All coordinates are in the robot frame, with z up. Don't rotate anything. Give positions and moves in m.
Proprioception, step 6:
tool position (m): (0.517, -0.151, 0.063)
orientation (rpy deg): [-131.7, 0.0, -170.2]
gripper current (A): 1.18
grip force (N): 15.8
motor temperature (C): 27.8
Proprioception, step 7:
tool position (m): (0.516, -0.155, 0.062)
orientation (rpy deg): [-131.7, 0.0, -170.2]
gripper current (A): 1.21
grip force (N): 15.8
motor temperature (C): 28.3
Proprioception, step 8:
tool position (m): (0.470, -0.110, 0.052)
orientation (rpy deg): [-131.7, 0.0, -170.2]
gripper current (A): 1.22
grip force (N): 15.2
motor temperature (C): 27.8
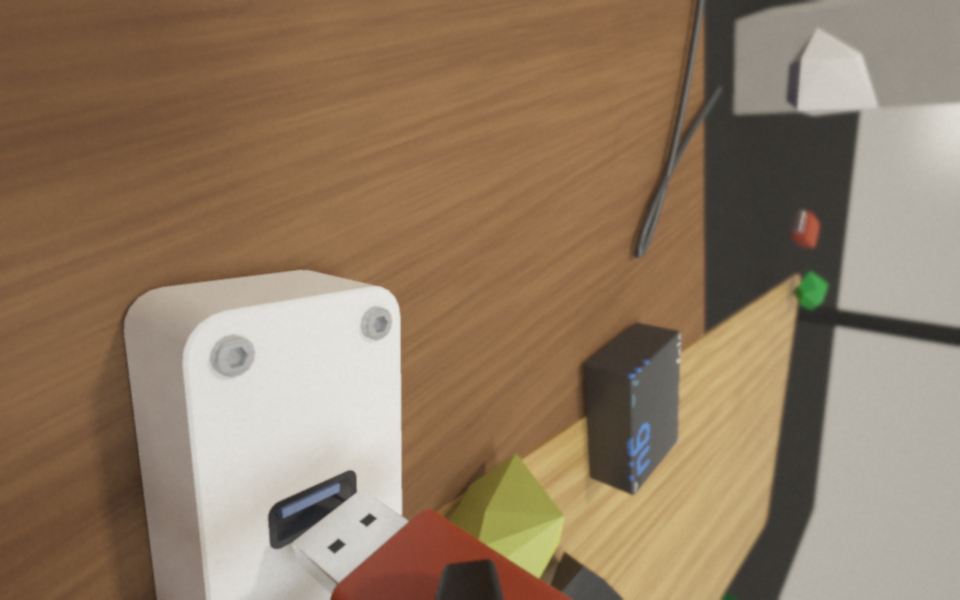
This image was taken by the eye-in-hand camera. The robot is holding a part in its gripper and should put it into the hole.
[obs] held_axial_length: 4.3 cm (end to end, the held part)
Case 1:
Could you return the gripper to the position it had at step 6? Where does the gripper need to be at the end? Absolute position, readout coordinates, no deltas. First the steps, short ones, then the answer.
Now at (0.470, -0.110, 0.052)
Move by (0.047, -0.041, 0.011)
x: 0.470 + 0.047 = 0.517
y: -0.110 - 0.041 = -0.151
z: 0.052 + 0.011 = 0.063
So: (0.517, -0.151, 0.063)

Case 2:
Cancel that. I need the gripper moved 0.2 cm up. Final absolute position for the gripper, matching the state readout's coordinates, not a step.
(0.470, -0.110, 0.054)
